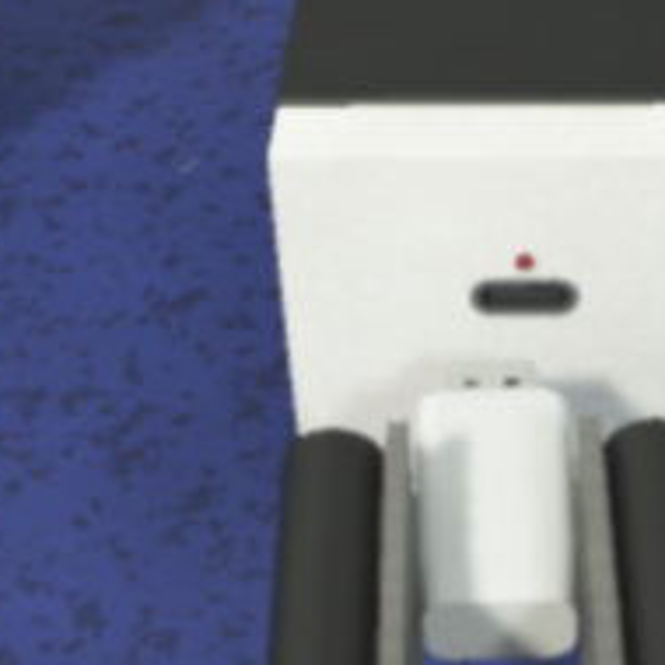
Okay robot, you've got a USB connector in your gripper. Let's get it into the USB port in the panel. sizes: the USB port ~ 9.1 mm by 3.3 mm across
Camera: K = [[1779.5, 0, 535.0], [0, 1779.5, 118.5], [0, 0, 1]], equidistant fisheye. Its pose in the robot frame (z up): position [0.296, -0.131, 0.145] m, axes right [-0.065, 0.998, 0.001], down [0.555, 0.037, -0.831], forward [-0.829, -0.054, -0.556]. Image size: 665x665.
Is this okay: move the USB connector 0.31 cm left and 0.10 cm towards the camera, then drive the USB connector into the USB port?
Not yet. That move goes the wrong way. Move the USB connector 0.31 cm right and 0.10 cm towards the camera. Then guide it straight in.
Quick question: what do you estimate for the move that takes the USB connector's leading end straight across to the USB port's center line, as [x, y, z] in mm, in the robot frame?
[-0.2, 3.1, 0.9]
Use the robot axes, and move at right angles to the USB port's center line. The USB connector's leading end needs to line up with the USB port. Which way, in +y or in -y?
+y
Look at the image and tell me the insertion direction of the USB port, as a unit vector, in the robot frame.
[-1.00, -0.08, 0.00]
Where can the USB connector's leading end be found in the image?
x=491, y=367
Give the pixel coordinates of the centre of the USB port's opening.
x=524, y=297
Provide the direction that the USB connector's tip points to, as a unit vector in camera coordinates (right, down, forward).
[-0.04, -0.58, 0.82]
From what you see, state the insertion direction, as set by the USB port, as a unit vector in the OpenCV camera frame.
[-0.01, -0.56, 0.83]
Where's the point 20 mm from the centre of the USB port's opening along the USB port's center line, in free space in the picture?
x=526, y=443
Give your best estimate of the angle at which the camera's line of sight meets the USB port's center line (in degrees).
40
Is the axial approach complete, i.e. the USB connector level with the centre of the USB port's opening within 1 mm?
No
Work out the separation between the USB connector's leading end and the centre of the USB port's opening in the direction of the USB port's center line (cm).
0.90
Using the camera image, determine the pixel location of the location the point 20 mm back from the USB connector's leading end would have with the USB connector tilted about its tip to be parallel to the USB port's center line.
x=489, y=526
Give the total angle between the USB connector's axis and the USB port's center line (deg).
2
